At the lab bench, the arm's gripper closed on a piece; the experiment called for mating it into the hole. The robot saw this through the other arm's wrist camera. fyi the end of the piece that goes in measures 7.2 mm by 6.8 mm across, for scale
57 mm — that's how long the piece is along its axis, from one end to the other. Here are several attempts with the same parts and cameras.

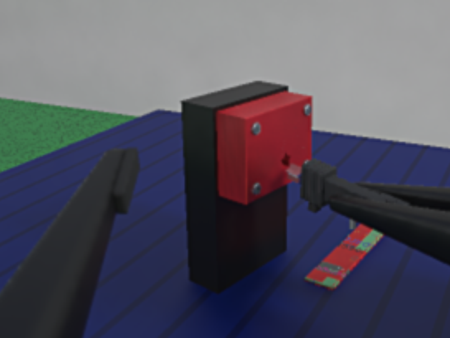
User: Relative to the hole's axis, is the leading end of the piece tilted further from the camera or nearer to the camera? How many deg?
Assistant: 2° further
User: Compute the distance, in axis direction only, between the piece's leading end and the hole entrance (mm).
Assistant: 4.6

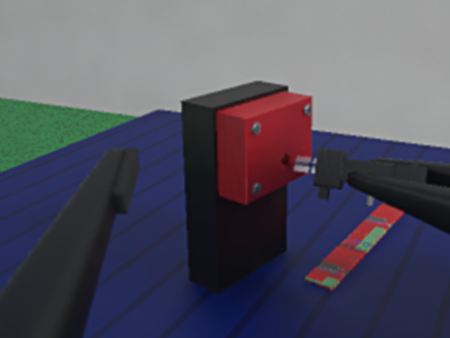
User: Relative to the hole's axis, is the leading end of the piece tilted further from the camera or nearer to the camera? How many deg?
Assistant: 18° nearer
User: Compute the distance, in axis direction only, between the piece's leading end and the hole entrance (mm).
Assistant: 3.6

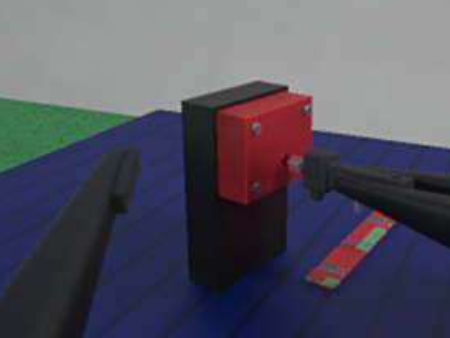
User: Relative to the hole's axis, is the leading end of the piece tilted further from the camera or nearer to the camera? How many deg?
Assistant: 0°
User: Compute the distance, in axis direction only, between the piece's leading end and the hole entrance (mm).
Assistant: 2.9
